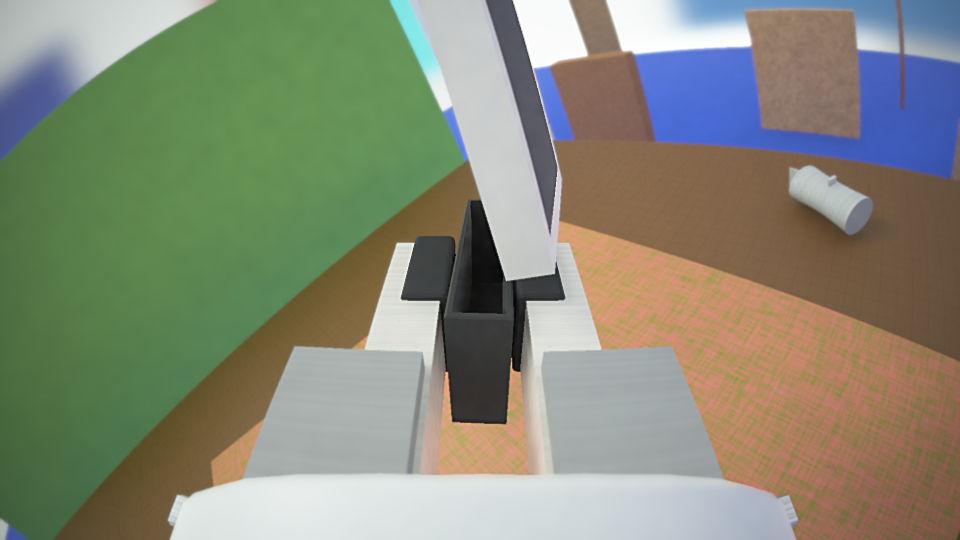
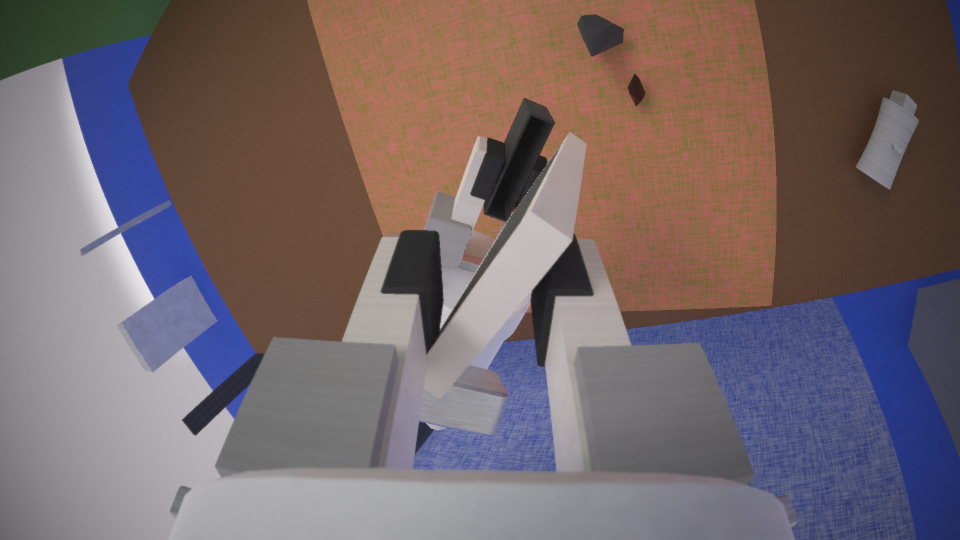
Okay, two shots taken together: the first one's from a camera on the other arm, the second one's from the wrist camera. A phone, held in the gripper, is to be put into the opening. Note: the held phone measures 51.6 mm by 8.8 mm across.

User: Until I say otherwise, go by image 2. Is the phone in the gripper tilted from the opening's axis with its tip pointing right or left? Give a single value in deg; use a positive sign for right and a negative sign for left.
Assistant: 11
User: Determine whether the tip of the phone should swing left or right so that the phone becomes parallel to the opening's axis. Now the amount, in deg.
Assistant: Left, 11°
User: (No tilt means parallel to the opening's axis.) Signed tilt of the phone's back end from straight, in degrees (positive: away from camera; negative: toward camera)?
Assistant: -12°
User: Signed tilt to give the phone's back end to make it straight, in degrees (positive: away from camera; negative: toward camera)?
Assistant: +12°
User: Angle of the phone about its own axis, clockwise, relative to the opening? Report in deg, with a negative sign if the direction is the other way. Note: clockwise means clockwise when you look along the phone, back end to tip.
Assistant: 9
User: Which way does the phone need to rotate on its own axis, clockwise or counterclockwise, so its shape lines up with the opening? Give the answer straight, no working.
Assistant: Counterclockwise
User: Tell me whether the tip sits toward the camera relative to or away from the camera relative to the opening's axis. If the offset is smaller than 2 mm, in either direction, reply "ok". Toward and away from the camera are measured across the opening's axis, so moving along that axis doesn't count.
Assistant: Away
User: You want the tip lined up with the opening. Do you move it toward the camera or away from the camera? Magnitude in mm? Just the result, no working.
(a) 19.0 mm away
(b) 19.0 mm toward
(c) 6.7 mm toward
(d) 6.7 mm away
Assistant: c
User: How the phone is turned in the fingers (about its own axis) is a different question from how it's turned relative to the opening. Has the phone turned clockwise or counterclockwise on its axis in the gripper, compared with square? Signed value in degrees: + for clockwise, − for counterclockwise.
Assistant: 31
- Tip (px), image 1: (540, 218)
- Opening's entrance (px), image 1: (484, 243)
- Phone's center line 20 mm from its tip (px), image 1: (519, 135)
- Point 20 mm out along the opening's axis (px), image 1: (485, 161)
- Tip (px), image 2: (545, 183)
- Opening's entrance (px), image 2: (517, 170)
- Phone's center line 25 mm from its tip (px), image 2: (538, 198)
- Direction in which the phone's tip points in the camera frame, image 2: [0.26, -0.43, 0.87]
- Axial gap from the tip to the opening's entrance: 6.4 mm
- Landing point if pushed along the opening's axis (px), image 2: (544, 177)
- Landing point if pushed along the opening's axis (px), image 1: (538, 242)
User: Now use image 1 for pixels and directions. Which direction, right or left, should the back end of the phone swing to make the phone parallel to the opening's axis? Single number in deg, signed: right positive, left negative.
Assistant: 17
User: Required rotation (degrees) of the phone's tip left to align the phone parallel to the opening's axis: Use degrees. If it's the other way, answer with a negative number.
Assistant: 17
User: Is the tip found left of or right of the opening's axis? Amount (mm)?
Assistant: Right, 12.8 mm
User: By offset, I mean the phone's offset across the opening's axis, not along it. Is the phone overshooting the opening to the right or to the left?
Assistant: right
